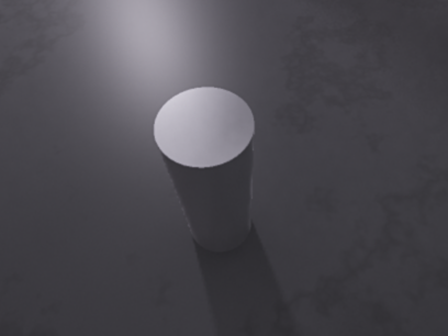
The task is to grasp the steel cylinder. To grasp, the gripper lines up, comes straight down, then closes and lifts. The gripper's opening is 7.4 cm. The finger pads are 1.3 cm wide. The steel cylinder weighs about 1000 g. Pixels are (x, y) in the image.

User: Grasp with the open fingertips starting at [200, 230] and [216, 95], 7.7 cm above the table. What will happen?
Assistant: It's held firmly, and lifts cleanly.
